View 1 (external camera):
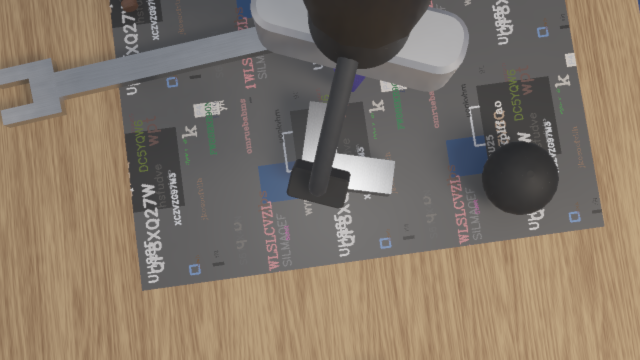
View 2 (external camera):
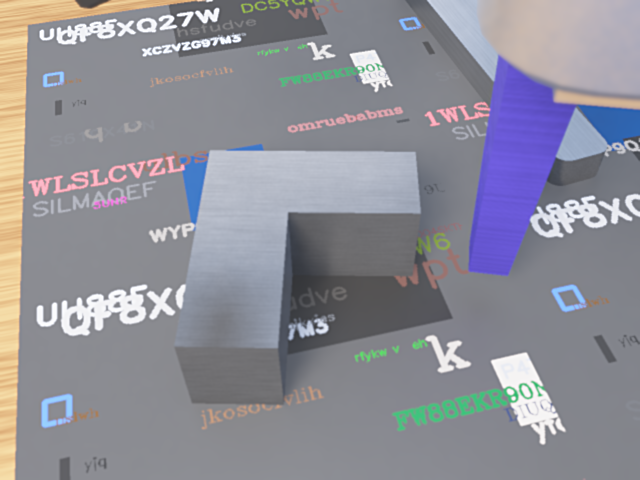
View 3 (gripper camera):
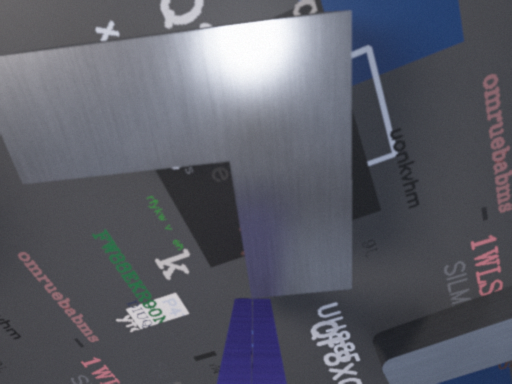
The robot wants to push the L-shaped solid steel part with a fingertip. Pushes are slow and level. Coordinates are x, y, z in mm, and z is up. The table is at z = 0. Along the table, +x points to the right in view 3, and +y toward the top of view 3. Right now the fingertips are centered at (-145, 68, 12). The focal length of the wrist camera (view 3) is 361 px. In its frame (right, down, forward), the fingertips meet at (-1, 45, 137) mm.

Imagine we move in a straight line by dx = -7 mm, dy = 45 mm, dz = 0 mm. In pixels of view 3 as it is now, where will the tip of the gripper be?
(229, 204)

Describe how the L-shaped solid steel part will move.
It slides along with almost no turn.

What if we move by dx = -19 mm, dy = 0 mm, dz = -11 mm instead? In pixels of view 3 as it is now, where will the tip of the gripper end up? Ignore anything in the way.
(206, 289)

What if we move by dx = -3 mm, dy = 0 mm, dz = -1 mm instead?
(243, 306)
